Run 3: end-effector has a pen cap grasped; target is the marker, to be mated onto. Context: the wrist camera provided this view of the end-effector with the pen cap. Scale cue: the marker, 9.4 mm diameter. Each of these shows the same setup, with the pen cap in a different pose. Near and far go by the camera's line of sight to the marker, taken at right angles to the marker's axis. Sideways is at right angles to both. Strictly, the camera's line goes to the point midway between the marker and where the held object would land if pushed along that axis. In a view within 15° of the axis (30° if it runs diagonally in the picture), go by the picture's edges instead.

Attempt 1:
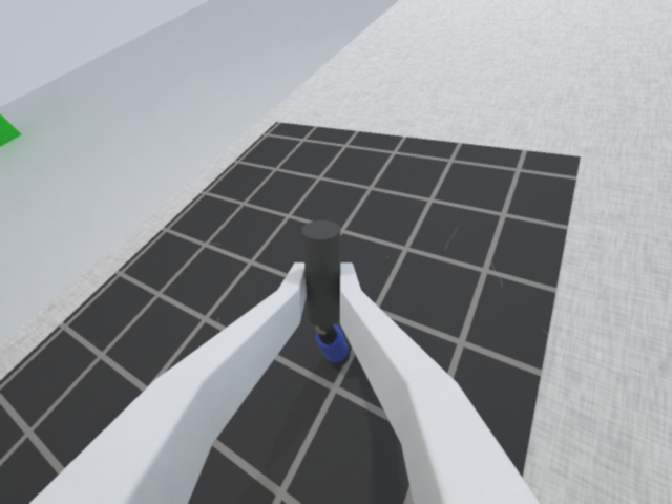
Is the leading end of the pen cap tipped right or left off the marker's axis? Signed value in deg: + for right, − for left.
-16

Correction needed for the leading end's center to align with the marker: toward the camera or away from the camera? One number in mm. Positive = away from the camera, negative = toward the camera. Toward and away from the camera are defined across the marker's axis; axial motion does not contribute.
3.4

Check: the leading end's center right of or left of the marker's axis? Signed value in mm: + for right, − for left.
2.2

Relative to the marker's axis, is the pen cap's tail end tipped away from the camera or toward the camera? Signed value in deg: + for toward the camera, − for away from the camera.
-12

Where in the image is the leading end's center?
[324, 315]

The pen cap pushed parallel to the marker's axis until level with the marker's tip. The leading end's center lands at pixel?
[327, 323]

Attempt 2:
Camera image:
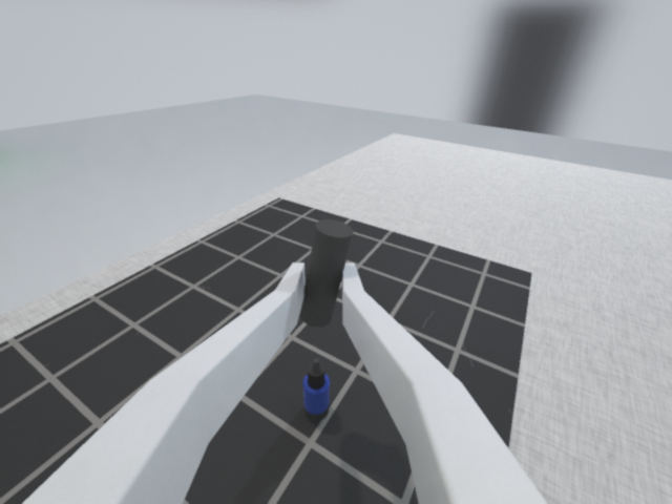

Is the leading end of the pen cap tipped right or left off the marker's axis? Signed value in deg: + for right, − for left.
-10

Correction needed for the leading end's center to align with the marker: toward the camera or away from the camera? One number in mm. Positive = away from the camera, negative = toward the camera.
-0.2

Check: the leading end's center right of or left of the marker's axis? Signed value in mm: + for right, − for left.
0.0

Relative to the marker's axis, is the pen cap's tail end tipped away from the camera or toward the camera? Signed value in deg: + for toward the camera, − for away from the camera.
-3

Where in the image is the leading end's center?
[315, 316]

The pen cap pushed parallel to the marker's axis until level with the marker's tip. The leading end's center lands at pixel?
[316, 360]

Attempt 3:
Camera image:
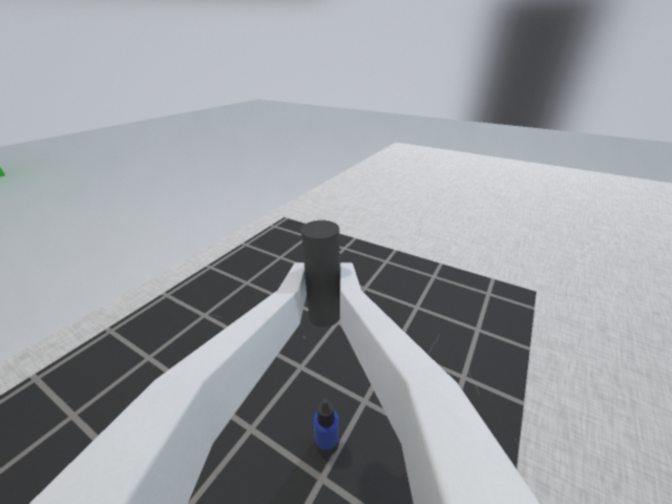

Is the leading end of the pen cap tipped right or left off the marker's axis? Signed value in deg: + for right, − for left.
1

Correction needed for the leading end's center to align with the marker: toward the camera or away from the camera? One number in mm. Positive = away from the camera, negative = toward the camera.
-8.1

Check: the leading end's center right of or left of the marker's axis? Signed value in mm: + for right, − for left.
1.1

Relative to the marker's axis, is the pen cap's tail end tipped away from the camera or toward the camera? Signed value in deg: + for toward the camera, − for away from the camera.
-1

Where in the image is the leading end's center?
[324, 315]

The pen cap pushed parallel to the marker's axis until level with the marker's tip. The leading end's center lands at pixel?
[327, 386]

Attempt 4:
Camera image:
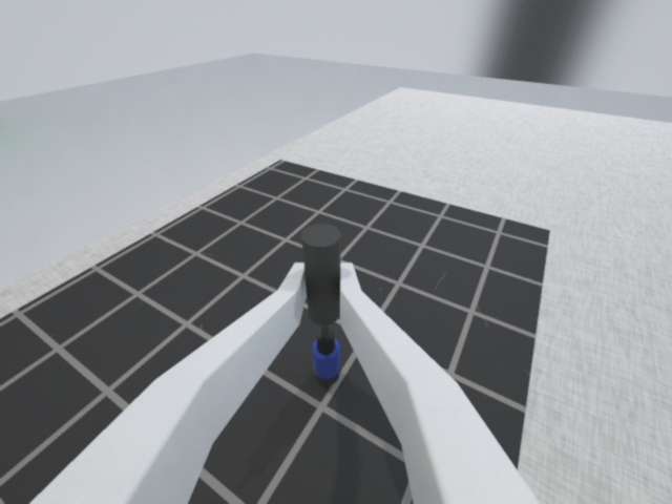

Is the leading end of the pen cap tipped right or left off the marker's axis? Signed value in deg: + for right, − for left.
0

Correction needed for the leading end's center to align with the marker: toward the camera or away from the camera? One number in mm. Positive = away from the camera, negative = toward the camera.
0.2

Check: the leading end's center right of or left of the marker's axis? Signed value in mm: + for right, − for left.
0.0

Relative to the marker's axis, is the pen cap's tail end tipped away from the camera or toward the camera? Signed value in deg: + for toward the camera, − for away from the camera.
0

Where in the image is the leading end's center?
[324, 313]

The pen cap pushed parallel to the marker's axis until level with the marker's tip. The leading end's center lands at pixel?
[324, 325]
